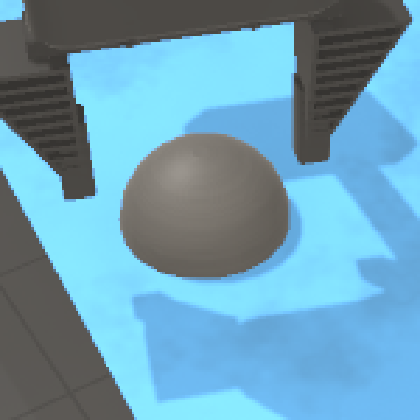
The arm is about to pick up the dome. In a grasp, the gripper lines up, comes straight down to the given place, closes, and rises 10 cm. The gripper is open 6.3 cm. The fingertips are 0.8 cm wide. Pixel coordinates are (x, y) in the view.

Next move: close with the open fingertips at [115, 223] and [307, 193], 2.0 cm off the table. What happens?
It slips out of the fingers as they lift.
